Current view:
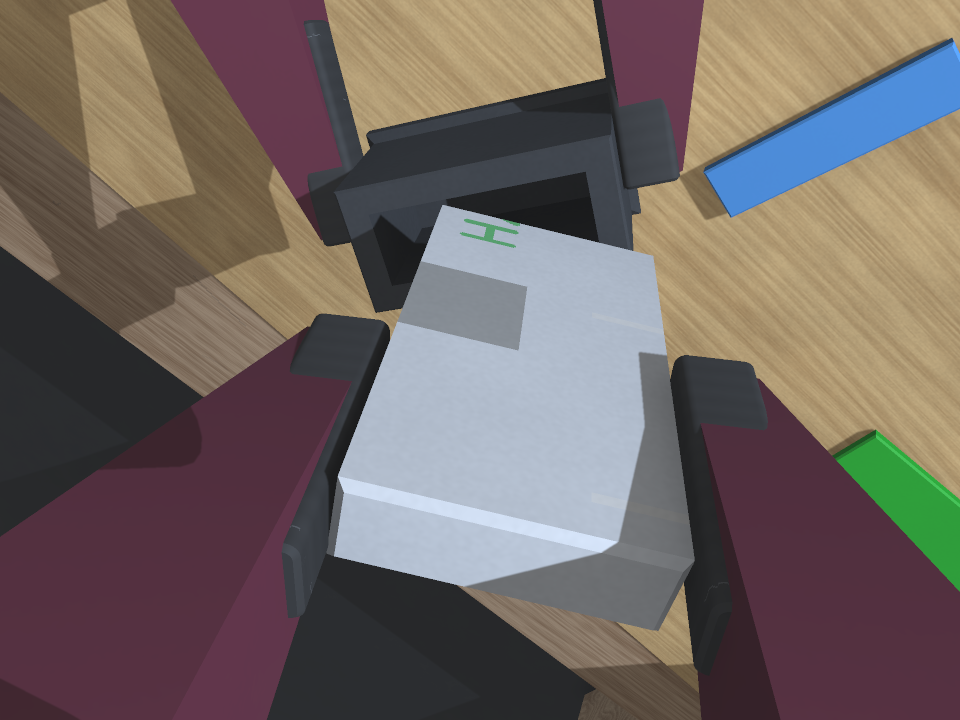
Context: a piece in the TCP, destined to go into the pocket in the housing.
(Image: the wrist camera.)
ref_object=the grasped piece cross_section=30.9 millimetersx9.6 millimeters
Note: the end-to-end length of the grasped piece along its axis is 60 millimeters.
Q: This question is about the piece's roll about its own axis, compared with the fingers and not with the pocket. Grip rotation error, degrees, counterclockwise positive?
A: -8.1°
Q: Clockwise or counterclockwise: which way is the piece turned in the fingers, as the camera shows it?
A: clockwise
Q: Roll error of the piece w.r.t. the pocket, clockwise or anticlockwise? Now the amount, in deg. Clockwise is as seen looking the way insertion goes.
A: 26.3° clockwise
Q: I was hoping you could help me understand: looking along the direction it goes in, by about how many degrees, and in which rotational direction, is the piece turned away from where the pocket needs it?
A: 26.3° clockwise
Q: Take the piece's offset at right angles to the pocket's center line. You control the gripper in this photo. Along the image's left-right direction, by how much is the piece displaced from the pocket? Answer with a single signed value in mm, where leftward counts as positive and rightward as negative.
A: -9.2 mm
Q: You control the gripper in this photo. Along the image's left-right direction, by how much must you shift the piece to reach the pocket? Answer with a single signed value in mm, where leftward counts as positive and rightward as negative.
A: +9.2 mm
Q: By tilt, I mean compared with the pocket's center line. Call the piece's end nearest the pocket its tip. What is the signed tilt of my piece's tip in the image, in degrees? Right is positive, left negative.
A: -1.8°
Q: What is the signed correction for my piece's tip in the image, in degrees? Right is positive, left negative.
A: 1.8°
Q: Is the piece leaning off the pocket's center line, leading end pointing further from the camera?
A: no
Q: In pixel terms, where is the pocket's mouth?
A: (483, 231)
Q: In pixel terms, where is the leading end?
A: (540, 257)
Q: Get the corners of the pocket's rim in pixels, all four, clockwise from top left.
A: (368, 214), (585, 171), (600, 249), (392, 285)
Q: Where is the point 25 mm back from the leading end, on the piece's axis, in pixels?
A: (529, 348)
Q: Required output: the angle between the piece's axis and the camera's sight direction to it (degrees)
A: 26.2
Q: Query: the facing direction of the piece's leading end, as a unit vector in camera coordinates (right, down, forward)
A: [0.11, -0.55, 0.83]
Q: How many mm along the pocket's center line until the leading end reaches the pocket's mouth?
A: 5.0 mm
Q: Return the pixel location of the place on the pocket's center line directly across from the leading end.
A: (478, 245)
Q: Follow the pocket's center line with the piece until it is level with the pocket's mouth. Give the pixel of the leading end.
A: (542, 243)
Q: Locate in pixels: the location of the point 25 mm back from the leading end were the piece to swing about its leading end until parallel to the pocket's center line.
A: (524, 341)
